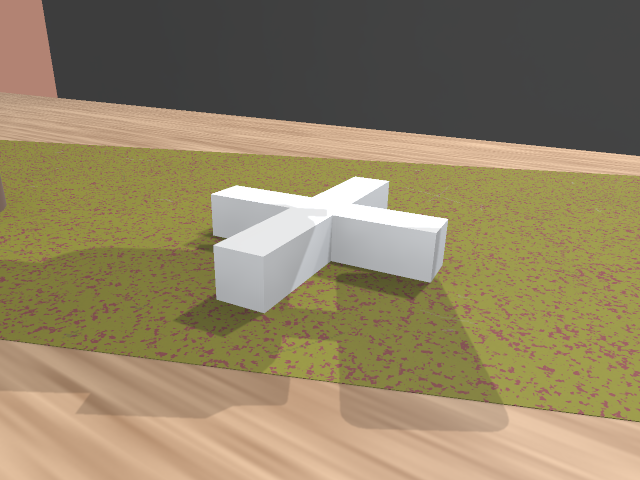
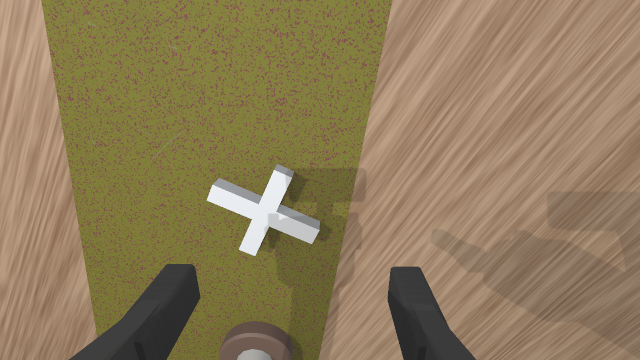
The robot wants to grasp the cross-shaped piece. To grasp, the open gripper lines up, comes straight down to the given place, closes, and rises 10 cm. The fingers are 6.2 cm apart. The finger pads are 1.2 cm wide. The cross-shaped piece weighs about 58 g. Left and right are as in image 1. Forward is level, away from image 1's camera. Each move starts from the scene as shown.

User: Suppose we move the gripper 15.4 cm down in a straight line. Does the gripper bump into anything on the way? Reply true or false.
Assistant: false

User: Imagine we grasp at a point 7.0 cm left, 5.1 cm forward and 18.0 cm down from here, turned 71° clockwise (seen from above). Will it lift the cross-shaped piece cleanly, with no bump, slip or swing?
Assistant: Yes.

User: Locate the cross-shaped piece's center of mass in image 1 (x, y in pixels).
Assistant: (321, 227)

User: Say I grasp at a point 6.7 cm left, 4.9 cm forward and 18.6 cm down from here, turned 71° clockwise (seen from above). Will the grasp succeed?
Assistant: Yes.

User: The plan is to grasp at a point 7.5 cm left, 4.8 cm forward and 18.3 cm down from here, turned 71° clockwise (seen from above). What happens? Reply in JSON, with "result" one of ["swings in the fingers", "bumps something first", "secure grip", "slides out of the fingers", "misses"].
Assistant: {"result": "secure grip"}

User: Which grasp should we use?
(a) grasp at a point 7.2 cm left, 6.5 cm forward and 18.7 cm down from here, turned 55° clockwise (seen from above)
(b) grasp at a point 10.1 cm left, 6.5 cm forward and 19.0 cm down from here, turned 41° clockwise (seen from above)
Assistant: (b)
